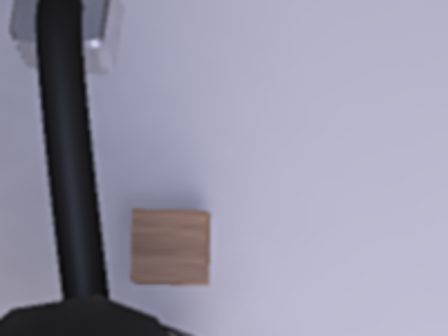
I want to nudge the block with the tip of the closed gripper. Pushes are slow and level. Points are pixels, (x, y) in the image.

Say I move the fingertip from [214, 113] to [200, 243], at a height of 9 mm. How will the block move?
It slides, and turns clockwise by about 35° (seen from above).
